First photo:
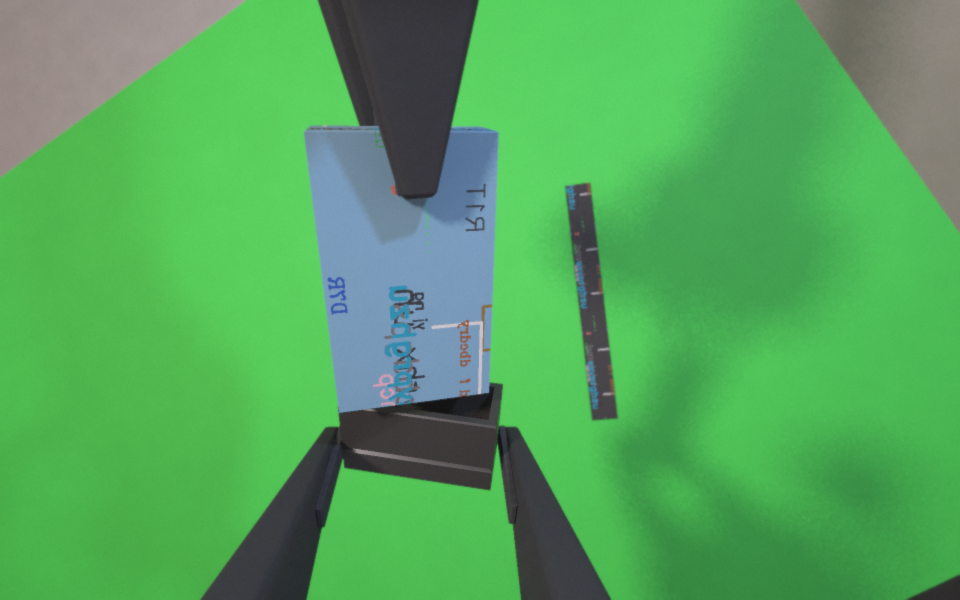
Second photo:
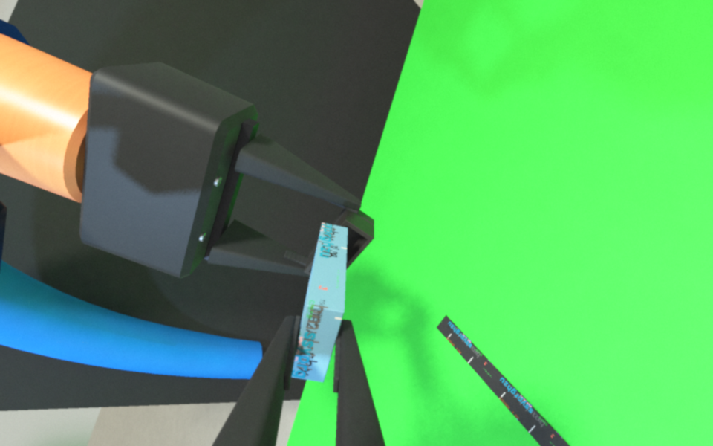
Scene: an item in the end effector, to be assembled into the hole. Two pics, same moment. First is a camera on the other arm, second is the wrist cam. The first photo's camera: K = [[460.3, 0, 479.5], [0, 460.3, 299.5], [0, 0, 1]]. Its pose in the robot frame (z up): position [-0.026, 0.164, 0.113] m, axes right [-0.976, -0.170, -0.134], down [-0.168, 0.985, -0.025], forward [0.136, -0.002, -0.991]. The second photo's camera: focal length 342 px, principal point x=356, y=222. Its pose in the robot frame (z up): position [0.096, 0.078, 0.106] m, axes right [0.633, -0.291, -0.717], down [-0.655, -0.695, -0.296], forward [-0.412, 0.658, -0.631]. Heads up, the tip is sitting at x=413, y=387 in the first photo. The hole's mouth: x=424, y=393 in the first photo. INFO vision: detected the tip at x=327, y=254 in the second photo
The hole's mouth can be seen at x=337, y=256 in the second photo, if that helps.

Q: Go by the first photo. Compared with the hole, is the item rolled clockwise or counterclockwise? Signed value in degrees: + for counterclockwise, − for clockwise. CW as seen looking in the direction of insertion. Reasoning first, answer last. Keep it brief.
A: Across its tip, its midline runs from x=339, y=397 to x=482, y=379
Matched to the hole, that would run from x=345, y=380 to x=484, y=394
So it's rolled about 22° counterclockwise
So: +22
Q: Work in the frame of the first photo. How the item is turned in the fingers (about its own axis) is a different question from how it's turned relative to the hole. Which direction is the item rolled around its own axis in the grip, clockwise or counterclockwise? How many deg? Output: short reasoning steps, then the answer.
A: Across its tip, its midline runs from x=339, y=397 to x=482, y=379
Square in the fingers, that would run from x=340, y=403 to x=479, y=373
So it's rolled about 8° clockwise
So: Clockwise, 8°
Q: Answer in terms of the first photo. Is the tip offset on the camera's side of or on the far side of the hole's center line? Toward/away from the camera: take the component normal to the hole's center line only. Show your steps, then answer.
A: The first photo: tip at x=413, y=387, hole at x=424, y=393
The second photo: tip at x=327, y=254, hole at x=337, y=256
Let g be the gap along the axis, d the offset away from the first photo's camera, and s the offset to the right in the first photo
s ≈ -2.8 mm
In the first photo it looks 1.5 mm out along the axis: 0.78 g + 0.62 d + 0.01 s = 1.5
In the second photo it looks -5.1 mm across the axis (right is positive): 0.98 d - 0.19 s = -5.1
Solving: g = 6.5 mm, d = -5.7 mm
So: Camera's side
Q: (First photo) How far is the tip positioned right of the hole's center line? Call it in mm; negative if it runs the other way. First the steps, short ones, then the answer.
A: Tip at x=413, y=387, hole at x=424, y=393
Gap along the axis ≈ 6.5 mm
Pushed straight in, it lands at x=413, y=408
Its miss has a component of 10.8 px left
Scale that way ≈ 3.79 px/mm
Offset = 10.8 / 3.79 = 2.8 mm
So: -2.8
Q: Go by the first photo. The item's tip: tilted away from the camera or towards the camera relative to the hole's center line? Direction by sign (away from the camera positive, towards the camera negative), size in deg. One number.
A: -3
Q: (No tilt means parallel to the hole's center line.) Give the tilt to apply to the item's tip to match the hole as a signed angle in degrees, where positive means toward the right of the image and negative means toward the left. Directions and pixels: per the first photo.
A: -2°
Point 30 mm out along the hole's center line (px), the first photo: x=424, y=294
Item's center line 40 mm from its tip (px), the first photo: x=407, y=235
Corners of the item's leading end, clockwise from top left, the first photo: x=340, y=382, x=476, y=366, x=488, y=393, x=339, y=413
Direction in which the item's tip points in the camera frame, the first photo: [-0.02, 0.91, 0.41]
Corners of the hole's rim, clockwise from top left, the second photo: x=346, y=225, x=368, y=239, x=329, y=283, x=308, y=271
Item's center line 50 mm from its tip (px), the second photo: x=318, y=323
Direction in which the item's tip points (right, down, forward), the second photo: [0.00, -0.45, 0.89]
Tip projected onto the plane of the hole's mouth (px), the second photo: x=329, y=248
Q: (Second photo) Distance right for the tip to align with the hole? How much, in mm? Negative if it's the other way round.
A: +5.2
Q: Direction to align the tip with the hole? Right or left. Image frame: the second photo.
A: Right
